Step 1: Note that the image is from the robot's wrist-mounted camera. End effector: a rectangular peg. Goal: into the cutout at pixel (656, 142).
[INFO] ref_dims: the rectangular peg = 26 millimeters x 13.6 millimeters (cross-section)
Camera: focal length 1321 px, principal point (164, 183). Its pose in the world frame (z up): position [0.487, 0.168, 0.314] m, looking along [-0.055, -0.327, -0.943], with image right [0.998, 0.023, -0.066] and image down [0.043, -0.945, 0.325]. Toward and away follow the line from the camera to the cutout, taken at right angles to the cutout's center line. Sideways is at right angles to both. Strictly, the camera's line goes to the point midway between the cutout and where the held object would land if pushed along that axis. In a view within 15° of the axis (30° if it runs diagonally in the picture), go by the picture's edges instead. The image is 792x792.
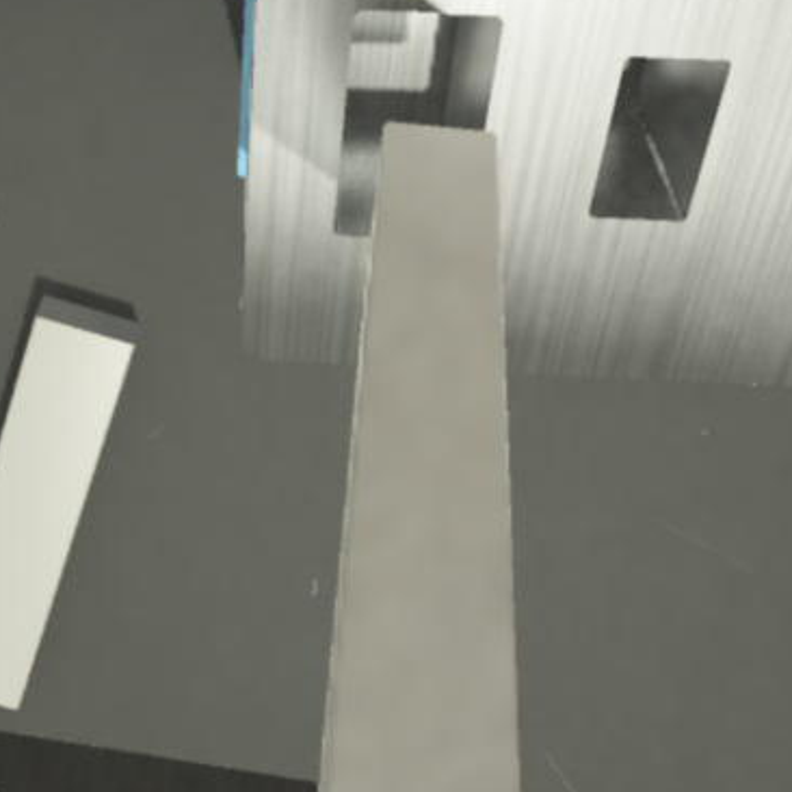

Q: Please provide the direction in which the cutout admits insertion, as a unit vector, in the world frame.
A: [0.00, 0.28, -0.96]
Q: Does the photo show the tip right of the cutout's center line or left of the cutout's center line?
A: left
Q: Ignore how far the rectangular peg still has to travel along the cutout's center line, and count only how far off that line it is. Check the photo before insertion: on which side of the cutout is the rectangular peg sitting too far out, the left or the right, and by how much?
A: The left, 30.0 mm
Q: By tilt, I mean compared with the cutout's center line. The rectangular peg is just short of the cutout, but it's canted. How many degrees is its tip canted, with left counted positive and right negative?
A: -6°
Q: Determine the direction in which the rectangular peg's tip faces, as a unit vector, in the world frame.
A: [0.11, 0.30, -0.95]
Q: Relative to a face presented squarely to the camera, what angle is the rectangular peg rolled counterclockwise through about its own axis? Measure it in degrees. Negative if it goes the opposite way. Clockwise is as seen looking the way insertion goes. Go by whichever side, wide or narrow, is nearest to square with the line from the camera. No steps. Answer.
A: -5
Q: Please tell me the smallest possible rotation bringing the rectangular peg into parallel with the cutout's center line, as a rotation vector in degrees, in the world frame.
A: [-1, 6, 2]
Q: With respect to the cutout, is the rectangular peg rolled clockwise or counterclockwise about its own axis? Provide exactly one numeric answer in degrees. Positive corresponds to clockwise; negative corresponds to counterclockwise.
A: 0
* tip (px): (428, 212)
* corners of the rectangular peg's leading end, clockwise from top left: (384, 121), (498, 132), (469, 297), (365, 285)
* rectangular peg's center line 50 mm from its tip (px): (416, 525)
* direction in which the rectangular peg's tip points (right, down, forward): [0.18, -0.58, 0.79]
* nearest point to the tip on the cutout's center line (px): (690, 221)
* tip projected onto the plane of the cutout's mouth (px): (416, 135)
